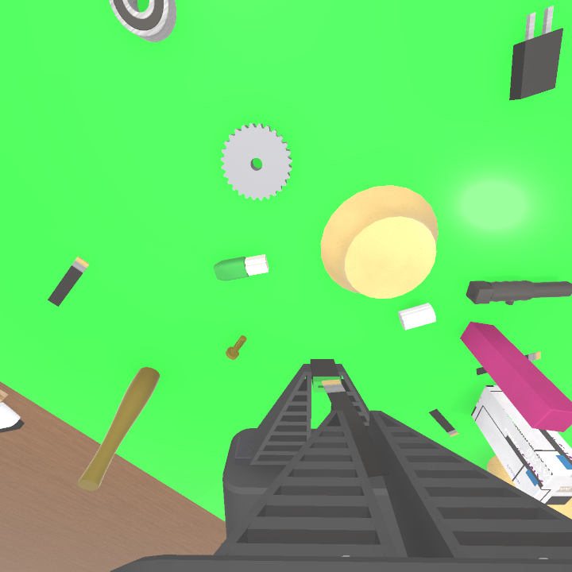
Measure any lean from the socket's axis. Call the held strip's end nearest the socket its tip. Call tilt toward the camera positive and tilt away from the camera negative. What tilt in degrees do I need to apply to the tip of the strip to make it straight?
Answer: -3.0°
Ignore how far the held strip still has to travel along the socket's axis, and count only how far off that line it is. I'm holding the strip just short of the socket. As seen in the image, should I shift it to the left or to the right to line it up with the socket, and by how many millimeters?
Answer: To the left, 2.3 mm
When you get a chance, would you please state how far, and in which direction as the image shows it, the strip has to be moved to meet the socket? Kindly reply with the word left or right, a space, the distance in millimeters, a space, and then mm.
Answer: left 2.3 mm
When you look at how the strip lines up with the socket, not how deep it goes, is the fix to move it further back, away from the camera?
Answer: Yes
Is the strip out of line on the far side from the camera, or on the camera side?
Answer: On the camera side, 7.5 mm.
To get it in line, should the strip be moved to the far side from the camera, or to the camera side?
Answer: To the far side from the camera, 7.5 mm.
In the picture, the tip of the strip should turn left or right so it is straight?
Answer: right
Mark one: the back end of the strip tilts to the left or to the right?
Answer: right
